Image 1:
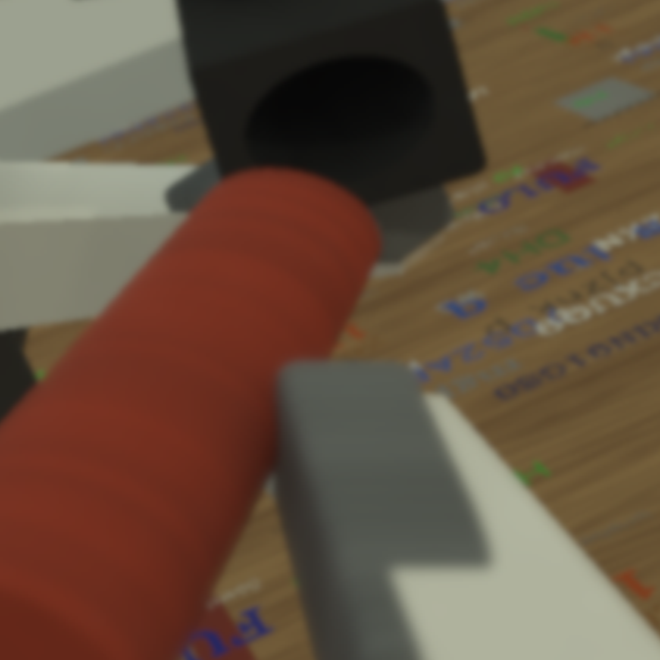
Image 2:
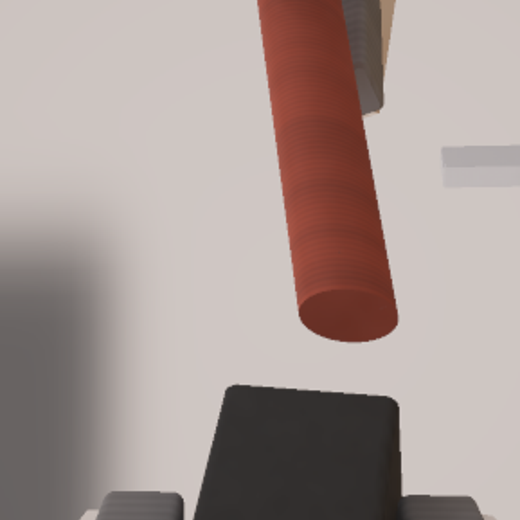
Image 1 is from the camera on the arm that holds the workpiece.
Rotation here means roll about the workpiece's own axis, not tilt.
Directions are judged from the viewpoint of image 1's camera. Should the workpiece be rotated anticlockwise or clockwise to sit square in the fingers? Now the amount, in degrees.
Anticlockwise, 8°
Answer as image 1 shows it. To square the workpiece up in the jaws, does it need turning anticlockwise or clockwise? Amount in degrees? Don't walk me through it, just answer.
Anticlockwise, 8°
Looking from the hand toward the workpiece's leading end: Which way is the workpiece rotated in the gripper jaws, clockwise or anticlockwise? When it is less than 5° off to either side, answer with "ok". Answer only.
Clockwise
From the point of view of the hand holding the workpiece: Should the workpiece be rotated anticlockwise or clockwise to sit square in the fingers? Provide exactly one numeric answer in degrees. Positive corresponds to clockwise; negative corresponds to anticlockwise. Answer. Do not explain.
-8
